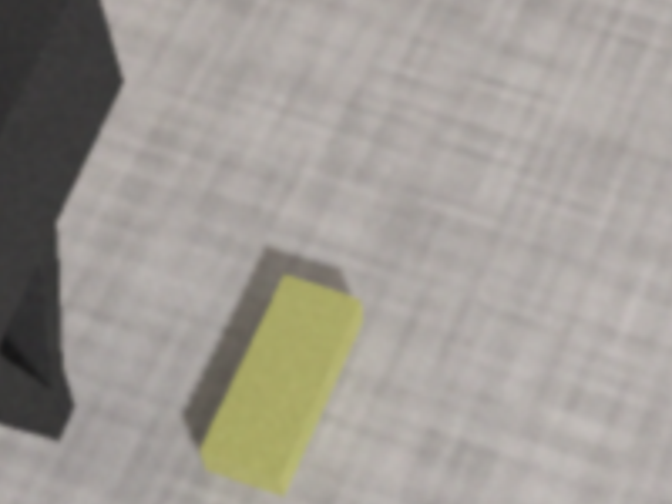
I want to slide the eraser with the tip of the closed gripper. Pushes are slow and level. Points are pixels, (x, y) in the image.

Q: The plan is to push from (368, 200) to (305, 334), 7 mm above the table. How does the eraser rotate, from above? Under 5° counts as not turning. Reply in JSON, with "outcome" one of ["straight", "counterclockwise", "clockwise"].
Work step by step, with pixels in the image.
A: In the image, it goes mostly down.
The center of mass is at (284, 383).
The push's line passes through the center of mass.
Pushing down, through the center of mass, slides it with almost no turn.
Answer: {"outcome": "straight"}
